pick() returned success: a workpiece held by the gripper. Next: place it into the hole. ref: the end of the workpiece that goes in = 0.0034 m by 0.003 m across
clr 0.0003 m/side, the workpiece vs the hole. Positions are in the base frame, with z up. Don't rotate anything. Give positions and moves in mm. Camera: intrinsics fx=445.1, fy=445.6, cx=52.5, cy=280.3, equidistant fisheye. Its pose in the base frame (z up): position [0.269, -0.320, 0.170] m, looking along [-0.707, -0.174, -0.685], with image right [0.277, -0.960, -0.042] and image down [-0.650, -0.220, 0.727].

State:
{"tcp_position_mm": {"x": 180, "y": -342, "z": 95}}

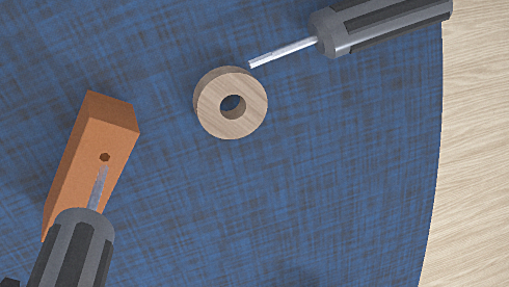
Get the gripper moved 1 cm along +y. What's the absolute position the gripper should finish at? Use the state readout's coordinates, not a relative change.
{"x": 180, "y": -332, "z": 95}

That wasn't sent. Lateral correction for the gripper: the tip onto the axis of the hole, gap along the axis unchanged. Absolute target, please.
{"x": 181, "y": -342, "z": 95}
